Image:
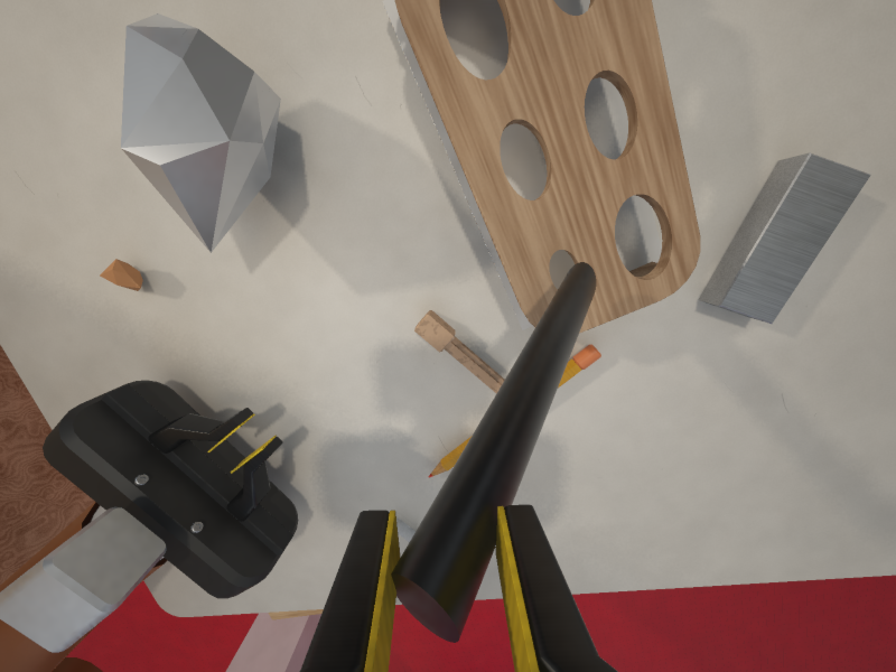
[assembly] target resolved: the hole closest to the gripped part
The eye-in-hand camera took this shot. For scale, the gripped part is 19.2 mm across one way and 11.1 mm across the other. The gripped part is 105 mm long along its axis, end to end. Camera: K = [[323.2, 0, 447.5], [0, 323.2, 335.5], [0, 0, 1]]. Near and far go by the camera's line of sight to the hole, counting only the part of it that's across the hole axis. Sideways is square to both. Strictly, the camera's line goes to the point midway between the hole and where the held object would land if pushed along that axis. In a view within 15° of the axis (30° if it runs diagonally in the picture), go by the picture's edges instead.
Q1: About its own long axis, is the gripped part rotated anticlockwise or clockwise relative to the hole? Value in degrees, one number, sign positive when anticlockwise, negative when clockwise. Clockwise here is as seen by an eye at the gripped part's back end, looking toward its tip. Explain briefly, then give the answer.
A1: Across its tip, its midline runs from (563, 284) to (595, 289)
Matched to the hole, that would run from (564, 290) to (595, 283)
So it's rolled about 25° clockwise
So: -25
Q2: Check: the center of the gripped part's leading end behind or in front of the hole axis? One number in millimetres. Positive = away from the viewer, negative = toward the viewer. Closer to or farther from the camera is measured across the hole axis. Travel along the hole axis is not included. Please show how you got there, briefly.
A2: Tip at (579, 287), hole at (565, 273)
Gap along the axis ≈ 15.4 mm
Pushed straight in, it lands at (566, 279)
Its miss has a component of 4.0 px away from the viewer
Scale that way ≈ 2.35 px/mm
Offset = 4.0 / 2.35 = 1.7 mm
So: 1.7
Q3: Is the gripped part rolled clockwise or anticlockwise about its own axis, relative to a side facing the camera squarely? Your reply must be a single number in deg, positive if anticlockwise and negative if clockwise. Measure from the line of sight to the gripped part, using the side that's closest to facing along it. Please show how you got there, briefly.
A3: Across its tip, its midline runs from (563, 284) to (595, 289)
Square to the camera, that would run from (564, 281) to (594, 292)
So it's rolled about 14° anticlockwise
So: 14
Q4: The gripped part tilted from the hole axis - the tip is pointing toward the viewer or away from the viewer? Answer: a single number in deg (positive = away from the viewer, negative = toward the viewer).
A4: 18
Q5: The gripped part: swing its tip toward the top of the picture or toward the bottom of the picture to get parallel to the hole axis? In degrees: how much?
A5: Down, 26 degrees
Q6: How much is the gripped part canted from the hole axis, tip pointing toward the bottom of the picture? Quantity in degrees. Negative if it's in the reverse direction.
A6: -26
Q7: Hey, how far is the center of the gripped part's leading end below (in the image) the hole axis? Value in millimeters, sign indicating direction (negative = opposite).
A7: 1.7
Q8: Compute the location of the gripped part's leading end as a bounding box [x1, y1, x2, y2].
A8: [563, 262, 596, 310]
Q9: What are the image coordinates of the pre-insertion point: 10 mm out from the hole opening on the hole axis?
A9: (573, 278)
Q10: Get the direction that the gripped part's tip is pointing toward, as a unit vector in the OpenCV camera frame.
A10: [0.49, -0.52, 0.70]
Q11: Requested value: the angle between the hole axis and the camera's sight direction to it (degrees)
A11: 20 degrees
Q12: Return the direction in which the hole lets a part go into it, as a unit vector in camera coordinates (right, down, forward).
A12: [0.04, -0.36, 0.93]
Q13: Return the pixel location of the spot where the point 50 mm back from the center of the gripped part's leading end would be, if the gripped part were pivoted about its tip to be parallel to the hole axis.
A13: (656, 336)
